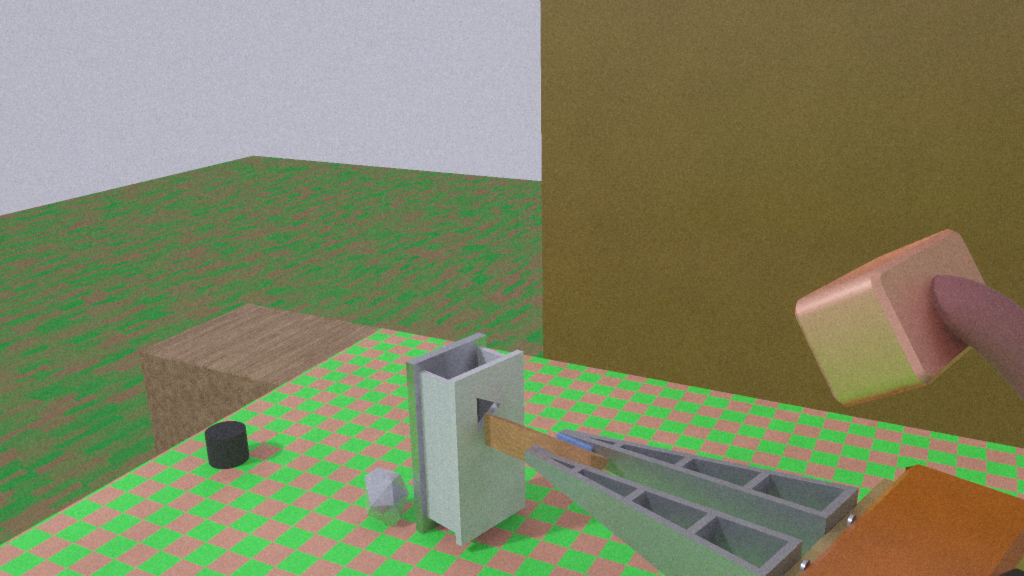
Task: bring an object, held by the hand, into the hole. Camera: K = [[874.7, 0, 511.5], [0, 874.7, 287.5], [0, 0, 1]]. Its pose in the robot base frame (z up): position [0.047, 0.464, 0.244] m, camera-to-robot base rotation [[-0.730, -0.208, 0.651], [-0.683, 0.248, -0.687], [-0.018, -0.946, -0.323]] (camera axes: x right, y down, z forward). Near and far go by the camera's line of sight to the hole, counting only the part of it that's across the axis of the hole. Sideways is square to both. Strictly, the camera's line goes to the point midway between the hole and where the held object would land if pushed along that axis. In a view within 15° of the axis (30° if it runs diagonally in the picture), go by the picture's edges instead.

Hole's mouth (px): (485, 411)
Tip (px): (491, 425)
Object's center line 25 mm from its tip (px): (534, 442)
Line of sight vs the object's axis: 52.8°
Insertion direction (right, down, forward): [-0.73, -0.21, 0.65]
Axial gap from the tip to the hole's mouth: 3.2 mm
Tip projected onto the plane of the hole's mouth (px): (486, 423)

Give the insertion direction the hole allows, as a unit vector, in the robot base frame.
[1.00, 0.00, 0.00]

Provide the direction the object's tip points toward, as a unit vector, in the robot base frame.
[1.00, 0.04, 0.00]

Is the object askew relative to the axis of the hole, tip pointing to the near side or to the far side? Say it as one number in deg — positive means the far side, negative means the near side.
-1.7

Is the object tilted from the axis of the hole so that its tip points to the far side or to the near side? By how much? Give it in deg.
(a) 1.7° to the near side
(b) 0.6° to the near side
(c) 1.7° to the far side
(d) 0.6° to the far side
a

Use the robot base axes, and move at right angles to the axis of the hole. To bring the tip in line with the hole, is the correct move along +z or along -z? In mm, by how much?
+z, 6.0 mm

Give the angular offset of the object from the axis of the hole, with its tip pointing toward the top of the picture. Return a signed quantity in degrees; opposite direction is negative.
-1.4

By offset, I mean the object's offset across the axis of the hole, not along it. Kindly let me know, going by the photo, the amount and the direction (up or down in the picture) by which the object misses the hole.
Down, 4.7 mm

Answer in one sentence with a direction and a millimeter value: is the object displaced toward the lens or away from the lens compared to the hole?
It is displaced 3.8 mm away from the lens.

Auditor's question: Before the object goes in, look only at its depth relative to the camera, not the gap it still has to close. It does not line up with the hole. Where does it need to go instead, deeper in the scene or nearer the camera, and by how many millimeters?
Nearer the camera, 3.8 mm
